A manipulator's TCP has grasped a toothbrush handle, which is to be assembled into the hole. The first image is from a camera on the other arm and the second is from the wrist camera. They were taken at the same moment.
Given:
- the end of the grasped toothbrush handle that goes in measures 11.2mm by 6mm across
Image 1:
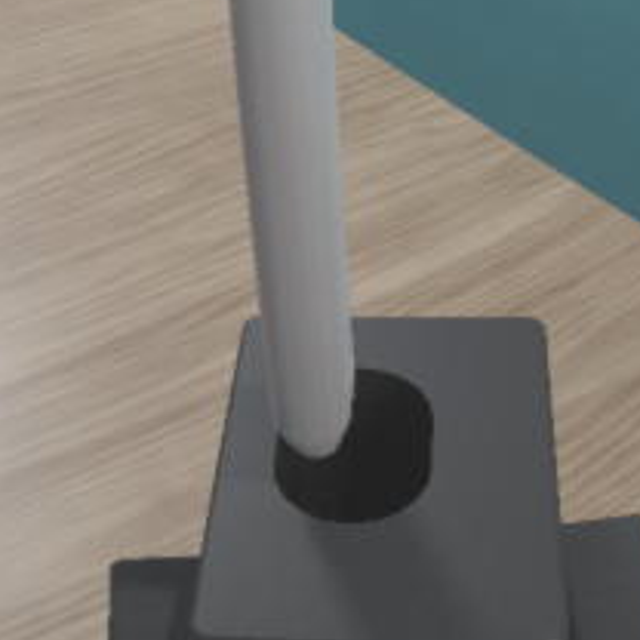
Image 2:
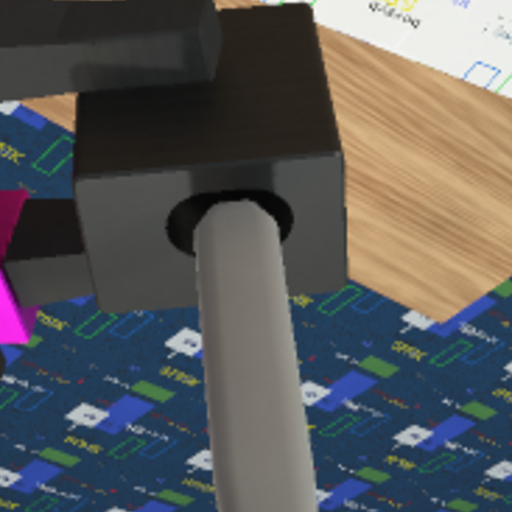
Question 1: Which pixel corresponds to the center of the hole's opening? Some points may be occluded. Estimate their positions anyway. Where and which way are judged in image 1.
(354, 441)
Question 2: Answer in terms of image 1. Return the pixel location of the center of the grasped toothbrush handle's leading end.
(317, 427)
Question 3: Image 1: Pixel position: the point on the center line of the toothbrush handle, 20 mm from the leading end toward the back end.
(299, 233)
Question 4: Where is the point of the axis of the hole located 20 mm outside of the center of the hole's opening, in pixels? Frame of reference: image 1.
(340, 249)
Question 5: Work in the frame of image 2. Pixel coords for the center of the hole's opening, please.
(229, 224)
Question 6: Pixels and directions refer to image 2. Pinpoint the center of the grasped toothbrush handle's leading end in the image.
(233, 211)
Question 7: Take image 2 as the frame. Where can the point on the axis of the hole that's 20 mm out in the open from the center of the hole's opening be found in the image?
(240, 330)
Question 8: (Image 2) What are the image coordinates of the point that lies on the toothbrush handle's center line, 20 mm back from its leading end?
(245, 318)
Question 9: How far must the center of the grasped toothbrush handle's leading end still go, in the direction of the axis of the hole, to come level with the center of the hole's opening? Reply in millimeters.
0.8 mm
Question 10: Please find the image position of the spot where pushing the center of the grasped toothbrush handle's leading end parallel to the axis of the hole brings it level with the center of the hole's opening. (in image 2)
(233, 207)
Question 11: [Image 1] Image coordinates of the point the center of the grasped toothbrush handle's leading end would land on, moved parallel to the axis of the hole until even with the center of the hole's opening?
(318, 434)
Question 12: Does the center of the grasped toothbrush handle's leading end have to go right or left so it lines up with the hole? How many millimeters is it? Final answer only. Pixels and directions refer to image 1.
2.9 mm right
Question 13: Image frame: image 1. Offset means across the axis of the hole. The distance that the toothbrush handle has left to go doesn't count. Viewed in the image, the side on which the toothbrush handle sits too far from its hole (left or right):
Left
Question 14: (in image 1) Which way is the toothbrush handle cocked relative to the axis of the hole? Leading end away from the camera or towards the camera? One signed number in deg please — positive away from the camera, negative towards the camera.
0
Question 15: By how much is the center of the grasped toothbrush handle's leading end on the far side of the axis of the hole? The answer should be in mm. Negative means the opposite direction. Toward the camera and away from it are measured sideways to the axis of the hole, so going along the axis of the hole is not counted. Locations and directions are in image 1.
1.1
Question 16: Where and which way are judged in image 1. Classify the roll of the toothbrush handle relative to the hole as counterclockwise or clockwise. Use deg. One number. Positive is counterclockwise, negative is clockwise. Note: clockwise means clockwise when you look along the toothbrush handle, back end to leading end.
0
